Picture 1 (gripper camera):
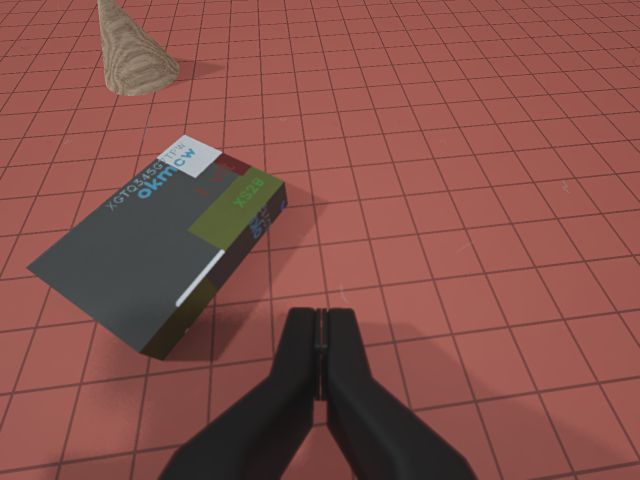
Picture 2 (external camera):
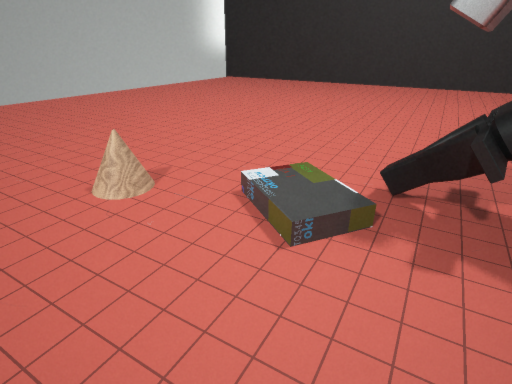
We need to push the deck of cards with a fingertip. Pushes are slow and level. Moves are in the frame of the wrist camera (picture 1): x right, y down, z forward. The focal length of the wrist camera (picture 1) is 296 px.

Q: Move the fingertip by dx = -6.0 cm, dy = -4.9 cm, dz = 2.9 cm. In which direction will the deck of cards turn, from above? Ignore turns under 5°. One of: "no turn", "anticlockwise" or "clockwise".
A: anticlockwise
